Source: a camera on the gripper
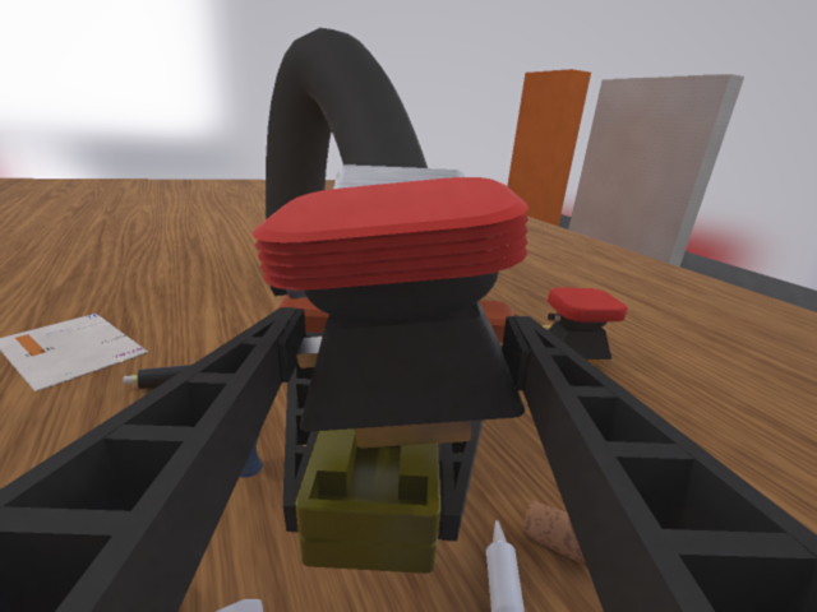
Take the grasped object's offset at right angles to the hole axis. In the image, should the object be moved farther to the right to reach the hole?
No
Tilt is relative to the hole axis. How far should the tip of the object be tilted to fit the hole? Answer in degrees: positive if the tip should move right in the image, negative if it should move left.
-7°
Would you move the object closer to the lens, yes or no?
Yes
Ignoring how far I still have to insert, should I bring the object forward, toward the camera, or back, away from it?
I should bring it forward.
